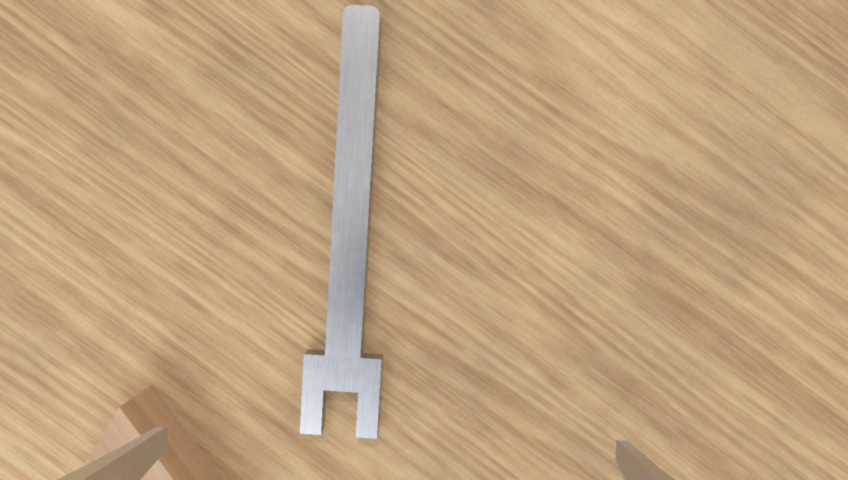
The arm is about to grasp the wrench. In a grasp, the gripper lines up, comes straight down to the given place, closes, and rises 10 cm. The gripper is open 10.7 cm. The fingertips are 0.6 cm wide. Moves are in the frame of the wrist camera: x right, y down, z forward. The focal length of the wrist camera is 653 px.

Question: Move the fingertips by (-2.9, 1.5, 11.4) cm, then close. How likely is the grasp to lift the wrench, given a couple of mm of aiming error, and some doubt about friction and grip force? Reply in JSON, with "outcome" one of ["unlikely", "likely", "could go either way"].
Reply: {"outcome": "likely"}

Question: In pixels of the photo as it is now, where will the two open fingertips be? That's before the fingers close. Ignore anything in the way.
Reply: (205, 390) and (463, 397)

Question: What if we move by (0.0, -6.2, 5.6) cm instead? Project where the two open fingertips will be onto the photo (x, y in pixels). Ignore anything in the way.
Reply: (234, 194) and (564, 201)

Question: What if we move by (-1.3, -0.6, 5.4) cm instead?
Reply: (191, 368) and (524, 377)

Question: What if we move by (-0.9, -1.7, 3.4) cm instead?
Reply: (181, 343) and (549, 353)

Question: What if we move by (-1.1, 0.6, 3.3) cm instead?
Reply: (174, 422) and (543, 432)

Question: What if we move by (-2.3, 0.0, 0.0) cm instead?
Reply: (71, 436) and (517, 449)

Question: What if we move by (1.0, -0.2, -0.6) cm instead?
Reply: (199, 434) and (666, 447)

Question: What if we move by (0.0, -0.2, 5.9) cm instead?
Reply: (237, 376) and (562, 385)
